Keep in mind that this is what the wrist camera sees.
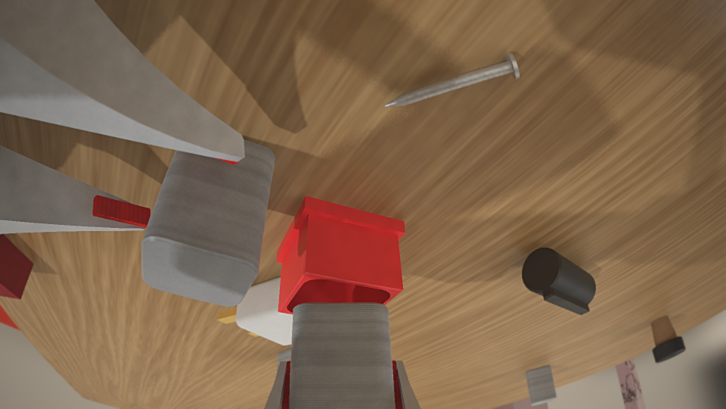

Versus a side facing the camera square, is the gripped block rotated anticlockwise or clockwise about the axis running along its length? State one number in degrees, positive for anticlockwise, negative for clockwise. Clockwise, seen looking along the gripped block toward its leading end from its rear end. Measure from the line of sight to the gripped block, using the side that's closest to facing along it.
0

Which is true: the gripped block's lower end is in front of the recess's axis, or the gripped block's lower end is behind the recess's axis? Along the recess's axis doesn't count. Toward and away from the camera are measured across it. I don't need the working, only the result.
In front

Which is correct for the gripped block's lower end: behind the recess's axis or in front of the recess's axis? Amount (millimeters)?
3.9 mm in front

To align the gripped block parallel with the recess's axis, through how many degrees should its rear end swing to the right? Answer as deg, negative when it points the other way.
0

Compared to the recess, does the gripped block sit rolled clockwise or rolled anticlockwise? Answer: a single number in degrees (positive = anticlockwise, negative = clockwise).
22

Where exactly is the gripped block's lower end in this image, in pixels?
[340, 319]

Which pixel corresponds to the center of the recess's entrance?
[336, 303]

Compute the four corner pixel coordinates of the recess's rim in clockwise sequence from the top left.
[308, 276], [397, 292], [358, 323], [282, 311]

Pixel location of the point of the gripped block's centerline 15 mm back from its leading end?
[341, 364]

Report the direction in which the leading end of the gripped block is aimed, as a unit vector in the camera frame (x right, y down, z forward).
[-0.03, -0.78, 0.63]

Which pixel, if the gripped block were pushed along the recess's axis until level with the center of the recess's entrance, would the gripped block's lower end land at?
[340, 298]

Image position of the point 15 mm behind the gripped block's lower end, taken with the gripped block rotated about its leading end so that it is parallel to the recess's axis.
[341, 364]

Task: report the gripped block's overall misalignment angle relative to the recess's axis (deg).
0
